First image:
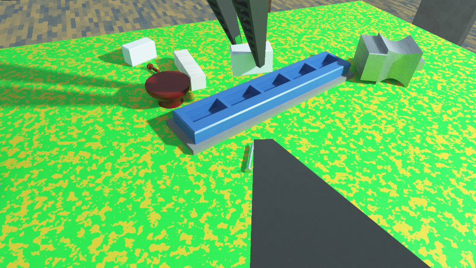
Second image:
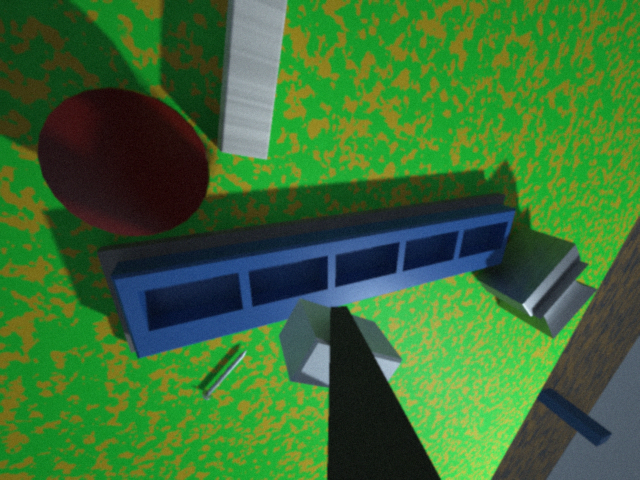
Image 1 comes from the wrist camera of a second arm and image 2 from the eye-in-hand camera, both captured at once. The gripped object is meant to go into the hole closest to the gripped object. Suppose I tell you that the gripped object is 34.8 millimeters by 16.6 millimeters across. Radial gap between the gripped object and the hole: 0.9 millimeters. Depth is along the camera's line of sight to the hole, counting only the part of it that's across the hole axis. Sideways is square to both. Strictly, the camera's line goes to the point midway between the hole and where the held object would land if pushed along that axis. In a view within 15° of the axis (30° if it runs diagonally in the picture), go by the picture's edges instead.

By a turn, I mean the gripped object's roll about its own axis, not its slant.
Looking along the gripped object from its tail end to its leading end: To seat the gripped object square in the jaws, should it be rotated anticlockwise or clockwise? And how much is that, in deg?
30 degrees anticlockwise
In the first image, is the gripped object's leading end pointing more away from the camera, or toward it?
Away
